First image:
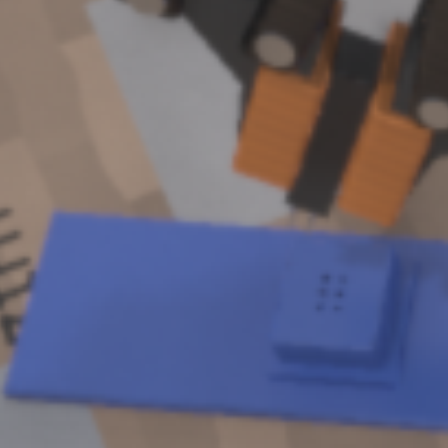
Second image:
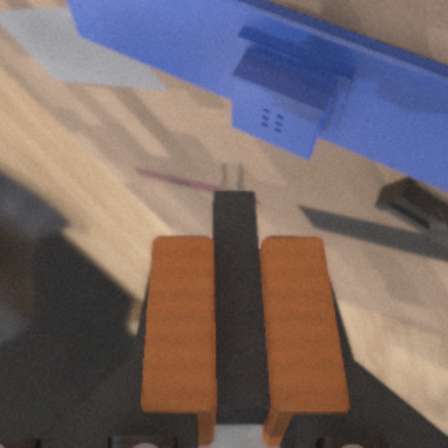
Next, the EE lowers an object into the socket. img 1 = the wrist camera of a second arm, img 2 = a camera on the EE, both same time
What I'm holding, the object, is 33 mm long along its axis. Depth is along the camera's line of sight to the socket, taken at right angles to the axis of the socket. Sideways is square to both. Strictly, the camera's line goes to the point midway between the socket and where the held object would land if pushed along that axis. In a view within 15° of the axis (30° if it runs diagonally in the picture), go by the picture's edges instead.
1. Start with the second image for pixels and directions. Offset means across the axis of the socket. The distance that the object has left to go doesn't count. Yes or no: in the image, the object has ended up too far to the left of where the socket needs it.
Yes
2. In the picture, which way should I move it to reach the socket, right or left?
right
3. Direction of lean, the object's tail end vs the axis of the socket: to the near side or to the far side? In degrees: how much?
near side, 16°
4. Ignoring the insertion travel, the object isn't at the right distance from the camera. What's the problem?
It's too close to the camera.
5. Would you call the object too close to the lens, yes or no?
Yes
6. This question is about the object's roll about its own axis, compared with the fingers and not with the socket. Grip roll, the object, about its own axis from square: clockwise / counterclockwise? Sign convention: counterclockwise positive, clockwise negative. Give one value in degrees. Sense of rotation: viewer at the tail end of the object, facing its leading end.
0
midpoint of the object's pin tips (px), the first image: [301, 215]
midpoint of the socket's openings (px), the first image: [331, 292]
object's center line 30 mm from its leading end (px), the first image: [353, 71]
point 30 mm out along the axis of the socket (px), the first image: [271, 173]
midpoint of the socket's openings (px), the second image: [272, 121]
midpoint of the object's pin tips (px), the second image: [231, 173]
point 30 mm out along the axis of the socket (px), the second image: [193, 283]
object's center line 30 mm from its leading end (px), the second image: [240, 389]
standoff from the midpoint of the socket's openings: 13.6 mm
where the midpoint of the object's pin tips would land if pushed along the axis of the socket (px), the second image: [265, 105]
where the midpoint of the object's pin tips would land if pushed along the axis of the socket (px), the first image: [326, 266]
